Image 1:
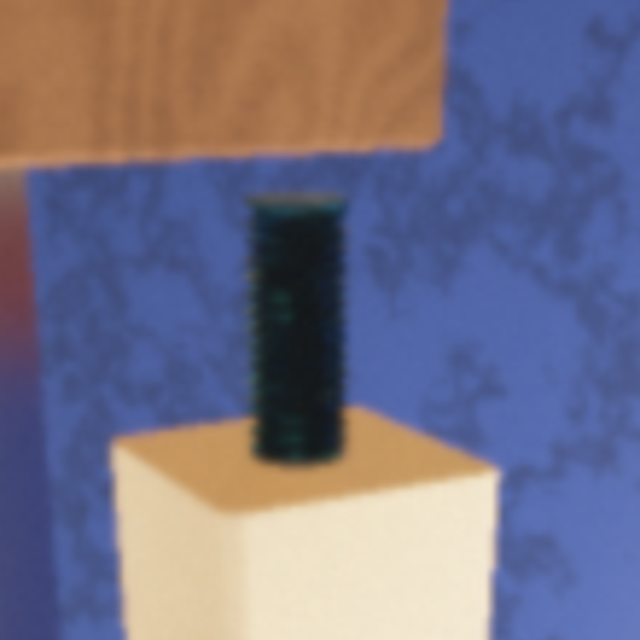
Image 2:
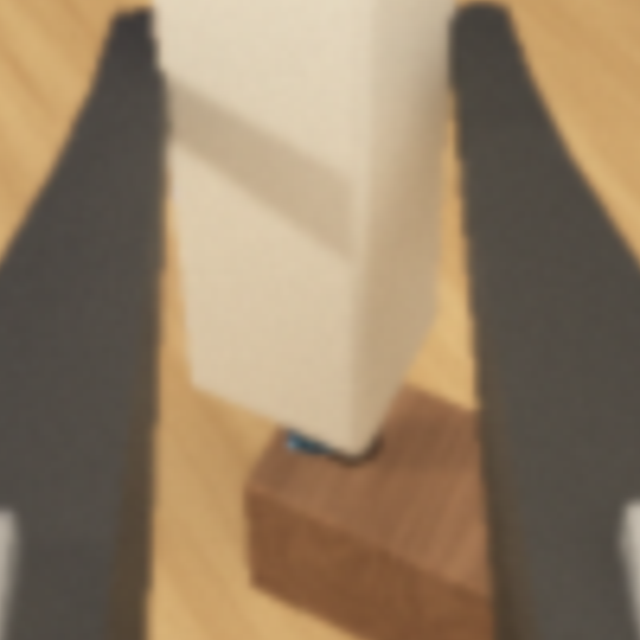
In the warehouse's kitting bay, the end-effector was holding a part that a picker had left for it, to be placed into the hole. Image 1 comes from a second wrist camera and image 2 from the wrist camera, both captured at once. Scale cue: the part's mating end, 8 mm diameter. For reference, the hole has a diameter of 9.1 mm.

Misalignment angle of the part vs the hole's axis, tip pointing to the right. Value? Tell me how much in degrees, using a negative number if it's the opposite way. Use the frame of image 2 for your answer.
0.5
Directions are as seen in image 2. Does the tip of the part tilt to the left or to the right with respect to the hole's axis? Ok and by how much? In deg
Right, 0.5°
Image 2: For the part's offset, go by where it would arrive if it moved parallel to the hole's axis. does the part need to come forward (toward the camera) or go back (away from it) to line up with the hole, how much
back, 1.7 mm
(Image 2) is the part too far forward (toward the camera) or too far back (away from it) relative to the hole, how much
too far forward, 1.7 mm
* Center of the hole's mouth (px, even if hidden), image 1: [234, 138]
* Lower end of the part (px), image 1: [296, 197]
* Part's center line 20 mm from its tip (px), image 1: [298, 467]
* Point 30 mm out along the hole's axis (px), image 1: [241, 536]
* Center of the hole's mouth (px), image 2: [351, 436]
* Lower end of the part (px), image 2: [317, 431]
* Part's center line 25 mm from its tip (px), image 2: [315, 316]
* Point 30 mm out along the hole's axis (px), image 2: [354, 299]
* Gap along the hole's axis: 3.8 mm
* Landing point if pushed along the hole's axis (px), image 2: [317, 446]
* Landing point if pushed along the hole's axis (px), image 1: [296, 140]
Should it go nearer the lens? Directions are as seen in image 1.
No
